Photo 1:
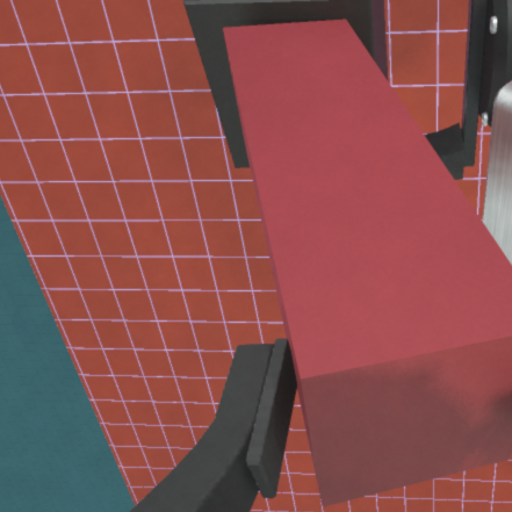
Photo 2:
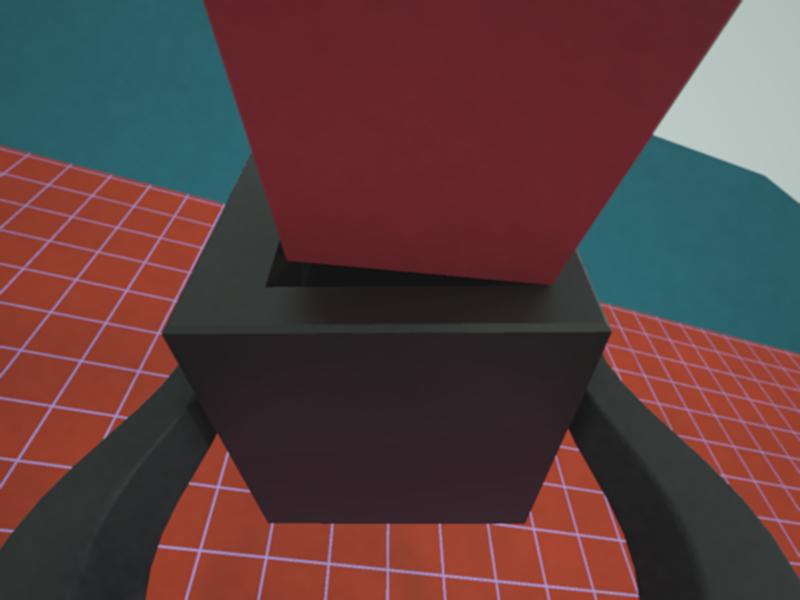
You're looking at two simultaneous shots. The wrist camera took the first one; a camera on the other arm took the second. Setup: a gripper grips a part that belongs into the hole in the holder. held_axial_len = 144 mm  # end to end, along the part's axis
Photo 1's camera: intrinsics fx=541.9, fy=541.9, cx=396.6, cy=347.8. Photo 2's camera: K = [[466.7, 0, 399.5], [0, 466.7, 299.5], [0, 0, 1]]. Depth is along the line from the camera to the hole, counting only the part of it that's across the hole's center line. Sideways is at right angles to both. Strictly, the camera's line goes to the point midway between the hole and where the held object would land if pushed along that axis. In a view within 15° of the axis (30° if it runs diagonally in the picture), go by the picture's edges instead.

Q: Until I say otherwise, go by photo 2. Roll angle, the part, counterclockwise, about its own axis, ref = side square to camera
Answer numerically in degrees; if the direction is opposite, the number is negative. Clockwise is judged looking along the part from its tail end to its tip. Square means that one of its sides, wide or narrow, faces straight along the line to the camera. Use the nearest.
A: 2

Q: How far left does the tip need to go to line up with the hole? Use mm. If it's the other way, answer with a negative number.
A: 4.8

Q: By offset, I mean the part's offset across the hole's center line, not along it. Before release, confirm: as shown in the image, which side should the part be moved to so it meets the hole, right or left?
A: Left

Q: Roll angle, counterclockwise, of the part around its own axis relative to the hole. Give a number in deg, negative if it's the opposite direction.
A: -4

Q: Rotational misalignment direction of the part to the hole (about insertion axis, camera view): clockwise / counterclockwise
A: clockwise

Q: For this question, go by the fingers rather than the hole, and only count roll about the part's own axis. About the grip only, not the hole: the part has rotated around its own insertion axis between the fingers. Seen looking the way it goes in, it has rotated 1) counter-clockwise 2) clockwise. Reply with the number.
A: 2

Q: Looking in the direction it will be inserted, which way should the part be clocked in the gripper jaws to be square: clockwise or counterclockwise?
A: Counterclockwise

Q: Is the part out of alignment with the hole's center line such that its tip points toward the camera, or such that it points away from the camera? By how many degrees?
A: away, 18 degrees

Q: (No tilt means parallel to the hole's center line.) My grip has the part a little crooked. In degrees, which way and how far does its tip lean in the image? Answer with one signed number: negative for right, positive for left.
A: 4°
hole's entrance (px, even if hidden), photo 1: (298, 89)
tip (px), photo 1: (293, 86)
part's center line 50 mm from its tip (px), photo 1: (320, 158)
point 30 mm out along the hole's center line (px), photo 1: (285, 135)
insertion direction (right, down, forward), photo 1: [0.03, -0.79, 0.61]
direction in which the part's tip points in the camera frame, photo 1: [-0.28, -0.71, 0.64]
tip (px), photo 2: (426, 172)
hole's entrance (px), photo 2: (398, 211)
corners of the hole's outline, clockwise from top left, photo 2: (305, 158), (494, 156), (531, 285), (264, 287)
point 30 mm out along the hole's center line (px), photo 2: (394, 18)
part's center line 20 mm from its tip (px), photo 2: (441, 61)
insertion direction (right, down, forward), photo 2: [0.02, 0.71, 0.70]
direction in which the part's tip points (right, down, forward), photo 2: [-0.04, 0.46, 0.89]
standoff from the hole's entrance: 7.6 mm
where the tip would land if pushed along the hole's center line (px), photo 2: (425, 210)
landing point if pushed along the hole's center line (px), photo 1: (296, 75)
